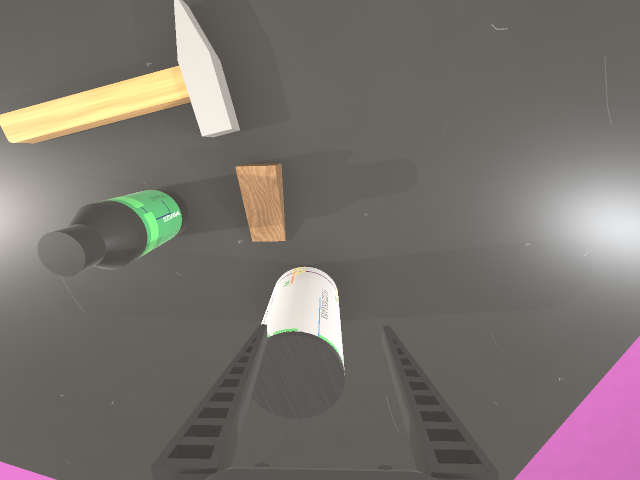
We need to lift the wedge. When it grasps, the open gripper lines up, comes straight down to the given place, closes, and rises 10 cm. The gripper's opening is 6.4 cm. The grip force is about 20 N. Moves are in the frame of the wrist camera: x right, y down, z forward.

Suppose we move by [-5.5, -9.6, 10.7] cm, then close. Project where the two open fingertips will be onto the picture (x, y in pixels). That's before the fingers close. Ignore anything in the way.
[226, 191] and [297, 191]

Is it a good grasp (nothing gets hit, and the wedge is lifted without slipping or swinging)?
Yes.

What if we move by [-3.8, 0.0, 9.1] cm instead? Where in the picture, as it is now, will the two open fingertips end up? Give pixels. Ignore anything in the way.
[240, 300] and [316, 301]

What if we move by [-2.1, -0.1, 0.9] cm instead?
[233, 326] and [342, 327]

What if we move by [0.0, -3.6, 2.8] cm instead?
[274, 264] and [373, 264]

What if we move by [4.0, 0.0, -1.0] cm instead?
[340, 337] and [462, 339]

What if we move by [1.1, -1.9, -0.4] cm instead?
[286, 299] and [404, 300]

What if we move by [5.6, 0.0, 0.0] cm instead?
[366, 331] and [482, 333]

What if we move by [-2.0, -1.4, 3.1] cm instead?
[244, 296] and [342, 297]

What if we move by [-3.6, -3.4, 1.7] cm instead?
[213, 268] and [318, 269]
